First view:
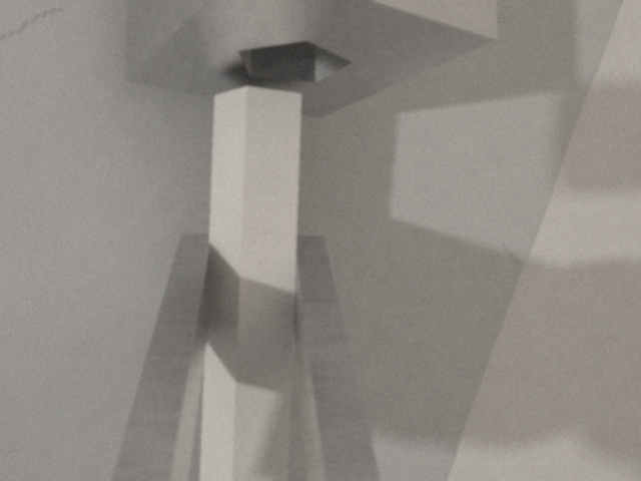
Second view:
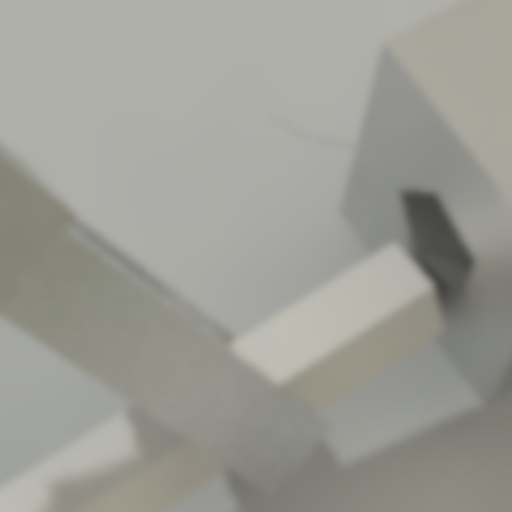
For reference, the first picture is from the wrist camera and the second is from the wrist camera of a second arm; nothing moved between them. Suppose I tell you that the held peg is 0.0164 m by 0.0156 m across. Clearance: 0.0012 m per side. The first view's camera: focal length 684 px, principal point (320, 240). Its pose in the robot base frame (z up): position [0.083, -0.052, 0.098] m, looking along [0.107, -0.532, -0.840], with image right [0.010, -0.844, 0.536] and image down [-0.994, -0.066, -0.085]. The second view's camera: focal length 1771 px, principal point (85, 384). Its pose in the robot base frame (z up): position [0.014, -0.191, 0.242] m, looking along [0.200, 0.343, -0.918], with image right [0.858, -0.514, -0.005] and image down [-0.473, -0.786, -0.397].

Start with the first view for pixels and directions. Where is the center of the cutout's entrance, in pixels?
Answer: (292, 63)
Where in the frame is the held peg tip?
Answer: (261, 97)
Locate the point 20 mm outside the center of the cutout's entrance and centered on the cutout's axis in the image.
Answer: (290, 180)
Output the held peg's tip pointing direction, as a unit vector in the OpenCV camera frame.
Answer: [0.03, -1.00, 0.02]
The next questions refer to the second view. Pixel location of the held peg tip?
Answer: (413, 286)
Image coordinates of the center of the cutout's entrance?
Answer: (436, 238)
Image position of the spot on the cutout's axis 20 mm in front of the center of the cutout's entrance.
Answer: (328, 298)
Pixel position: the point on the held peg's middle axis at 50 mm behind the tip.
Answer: (150, 452)
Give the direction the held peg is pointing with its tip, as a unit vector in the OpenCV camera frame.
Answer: [0.84, -0.52, 0.13]
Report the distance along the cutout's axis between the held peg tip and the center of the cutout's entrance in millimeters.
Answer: 2 mm
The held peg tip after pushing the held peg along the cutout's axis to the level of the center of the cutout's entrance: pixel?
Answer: (425, 280)
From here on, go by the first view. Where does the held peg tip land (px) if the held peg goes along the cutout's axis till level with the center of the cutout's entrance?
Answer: (262, 85)
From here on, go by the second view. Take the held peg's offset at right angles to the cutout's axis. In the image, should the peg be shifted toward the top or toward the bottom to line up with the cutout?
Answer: Toward the top
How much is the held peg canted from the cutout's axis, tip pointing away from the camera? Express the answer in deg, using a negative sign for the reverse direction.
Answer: -4
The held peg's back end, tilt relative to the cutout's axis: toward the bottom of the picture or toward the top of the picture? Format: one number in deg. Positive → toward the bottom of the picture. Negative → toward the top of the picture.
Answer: 3
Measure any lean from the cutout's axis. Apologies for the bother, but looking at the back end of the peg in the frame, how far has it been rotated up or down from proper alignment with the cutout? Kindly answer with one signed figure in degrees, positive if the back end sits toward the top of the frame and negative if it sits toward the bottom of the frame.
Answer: -3°
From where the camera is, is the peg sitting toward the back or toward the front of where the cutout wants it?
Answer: back
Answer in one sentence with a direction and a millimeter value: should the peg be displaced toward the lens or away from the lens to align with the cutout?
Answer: It should be displaced 12 mm toward the lens.
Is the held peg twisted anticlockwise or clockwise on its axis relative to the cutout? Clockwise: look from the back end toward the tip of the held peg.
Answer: Anticlockwise
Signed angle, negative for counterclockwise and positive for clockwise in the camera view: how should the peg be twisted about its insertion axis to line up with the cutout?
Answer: 27°
